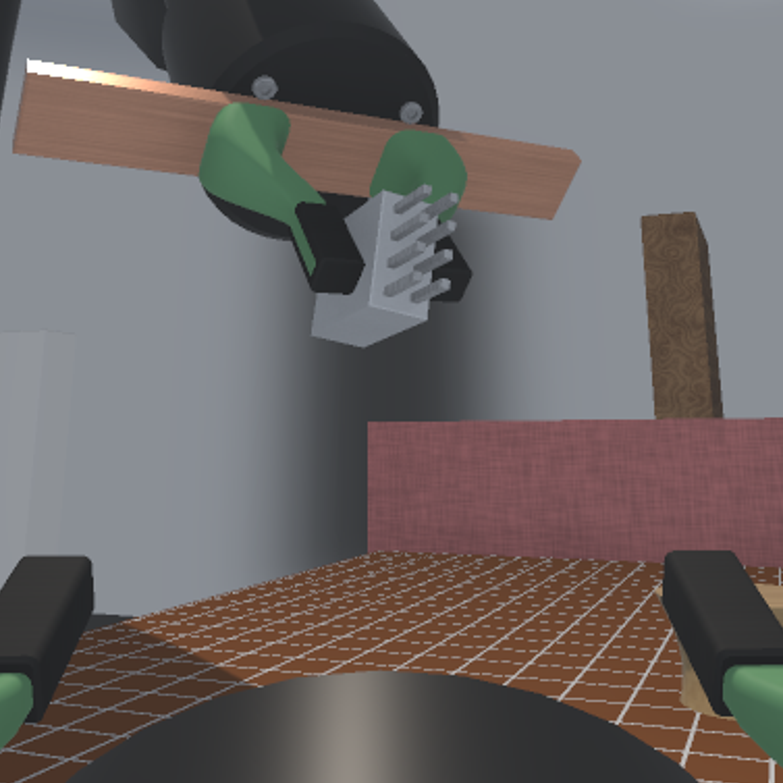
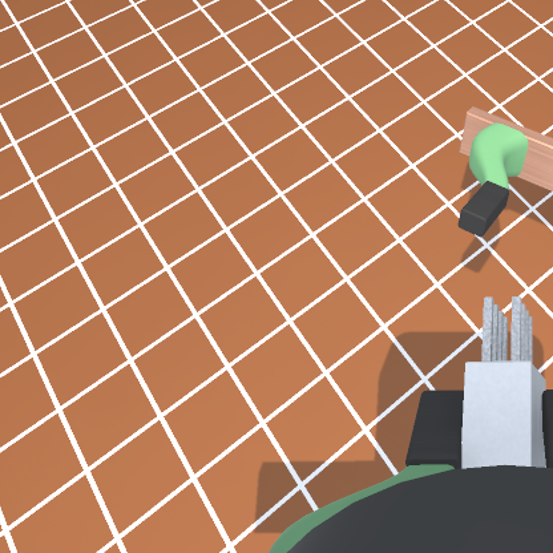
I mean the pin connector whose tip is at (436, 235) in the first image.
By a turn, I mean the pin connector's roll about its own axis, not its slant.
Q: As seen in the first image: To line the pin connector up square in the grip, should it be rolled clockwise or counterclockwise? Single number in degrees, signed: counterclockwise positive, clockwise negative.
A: 9.8

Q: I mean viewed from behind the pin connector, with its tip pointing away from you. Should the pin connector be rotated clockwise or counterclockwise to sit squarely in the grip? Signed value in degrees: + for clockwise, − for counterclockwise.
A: 9.8

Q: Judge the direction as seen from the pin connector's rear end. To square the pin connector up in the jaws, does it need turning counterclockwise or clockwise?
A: clockwise

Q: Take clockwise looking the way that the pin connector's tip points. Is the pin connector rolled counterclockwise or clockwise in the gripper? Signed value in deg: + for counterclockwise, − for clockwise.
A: 9.8
